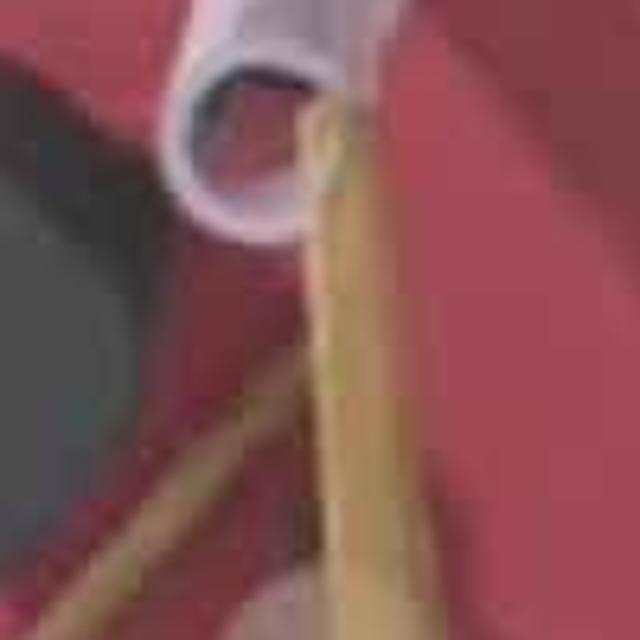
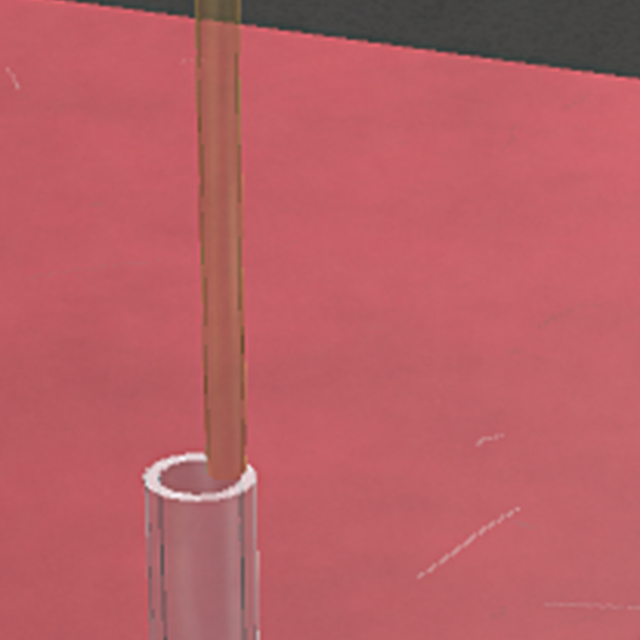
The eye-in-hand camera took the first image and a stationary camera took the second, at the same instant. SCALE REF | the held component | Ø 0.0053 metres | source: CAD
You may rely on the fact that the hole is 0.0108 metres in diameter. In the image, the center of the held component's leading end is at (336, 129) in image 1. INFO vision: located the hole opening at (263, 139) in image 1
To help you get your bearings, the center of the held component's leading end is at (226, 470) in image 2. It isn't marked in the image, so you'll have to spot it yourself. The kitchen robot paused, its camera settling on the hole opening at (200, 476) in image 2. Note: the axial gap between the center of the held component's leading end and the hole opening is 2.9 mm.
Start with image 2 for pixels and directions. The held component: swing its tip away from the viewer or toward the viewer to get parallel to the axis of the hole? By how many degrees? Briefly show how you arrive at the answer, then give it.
If it were straight, the held component would be seen about 65° from end-on
It's seen about 60° from end-on
Its back end leans 65 - 60 = 5° toward the viewer, so its tip points away from the viewer
=> Toward, 5 deg
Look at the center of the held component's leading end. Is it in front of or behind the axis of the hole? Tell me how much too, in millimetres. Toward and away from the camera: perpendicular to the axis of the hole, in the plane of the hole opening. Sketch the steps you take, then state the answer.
Image 2: tip at (226, 470), hole at (200, 476)
Image 1: tip at (336, 129), hole at (263, 139)
Let g be the gap along the axis, d the offset away from image 2's camera, and s the offset to the right in image 2
s ≈ 3.4 mm
In image 2 it looks 0.8 mm out along the axis: 0.91 g + 0.42 d = 0.8
In image 1 it looks 4.8 mm across the axis (right is positive): -0.99 d + 0.13 s = 4.8
Solving: g = 2.9 mm, d = -4.4 mm
=> In front, 4.4 mm
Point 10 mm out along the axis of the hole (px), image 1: (251, 189)
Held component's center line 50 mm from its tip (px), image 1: (371, 463)
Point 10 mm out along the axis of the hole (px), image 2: (198, 406)
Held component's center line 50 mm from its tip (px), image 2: (219, 113)
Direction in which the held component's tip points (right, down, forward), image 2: [-0.03, 0.84, 0.55]
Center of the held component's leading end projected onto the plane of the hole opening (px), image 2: (226, 490)
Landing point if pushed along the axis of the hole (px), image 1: (339, 116)
